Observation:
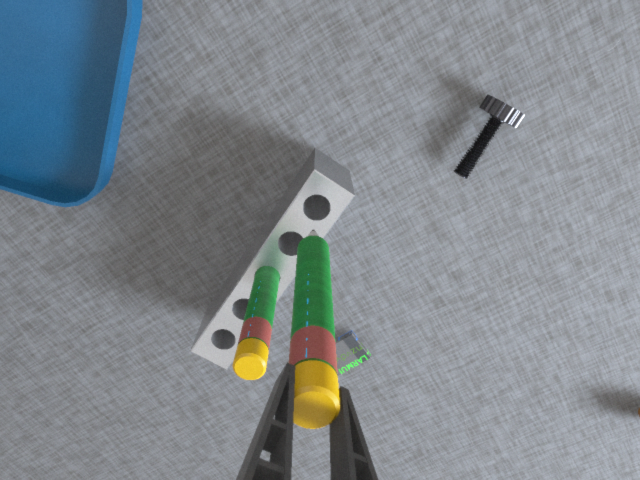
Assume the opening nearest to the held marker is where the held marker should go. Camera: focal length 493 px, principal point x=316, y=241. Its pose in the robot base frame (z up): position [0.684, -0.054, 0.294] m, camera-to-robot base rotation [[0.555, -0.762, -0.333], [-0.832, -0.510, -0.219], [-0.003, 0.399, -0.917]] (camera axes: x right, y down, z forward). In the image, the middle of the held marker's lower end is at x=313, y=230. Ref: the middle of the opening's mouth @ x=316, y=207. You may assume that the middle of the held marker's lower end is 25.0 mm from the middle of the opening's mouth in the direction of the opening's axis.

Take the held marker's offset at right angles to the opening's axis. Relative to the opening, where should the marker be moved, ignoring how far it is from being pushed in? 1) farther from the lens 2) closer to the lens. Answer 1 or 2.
2

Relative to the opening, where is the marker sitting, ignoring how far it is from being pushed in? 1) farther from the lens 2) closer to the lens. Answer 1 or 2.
1

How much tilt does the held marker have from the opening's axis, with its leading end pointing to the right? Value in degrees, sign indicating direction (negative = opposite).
0

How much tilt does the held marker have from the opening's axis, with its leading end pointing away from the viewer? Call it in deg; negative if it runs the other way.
+1

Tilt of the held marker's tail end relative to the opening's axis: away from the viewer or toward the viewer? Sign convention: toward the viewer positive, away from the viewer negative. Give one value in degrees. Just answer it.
+1

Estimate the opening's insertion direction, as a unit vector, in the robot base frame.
[0.00, 0.00, -1.00]

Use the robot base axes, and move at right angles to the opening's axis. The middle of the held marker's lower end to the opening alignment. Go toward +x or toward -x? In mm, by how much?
+x, 3.2 mm

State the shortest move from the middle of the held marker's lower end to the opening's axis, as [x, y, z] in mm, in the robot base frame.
[3.2, 0.2, 0.0]

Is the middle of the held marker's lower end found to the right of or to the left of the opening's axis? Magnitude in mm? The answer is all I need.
left, 1.6 mm

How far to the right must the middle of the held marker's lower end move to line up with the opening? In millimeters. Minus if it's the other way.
+1.6

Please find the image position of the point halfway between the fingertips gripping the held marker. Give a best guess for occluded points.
x=312, y=385

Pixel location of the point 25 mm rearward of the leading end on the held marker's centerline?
x=313, y=252

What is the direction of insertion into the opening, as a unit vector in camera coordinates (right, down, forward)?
[0.00, -0.40, 0.92]

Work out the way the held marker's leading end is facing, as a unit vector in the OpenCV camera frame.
[0.00, -0.39, 0.92]

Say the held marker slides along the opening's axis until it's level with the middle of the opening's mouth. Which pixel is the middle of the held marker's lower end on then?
x=313, y=212

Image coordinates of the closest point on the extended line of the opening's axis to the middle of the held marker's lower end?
x=316, y=225
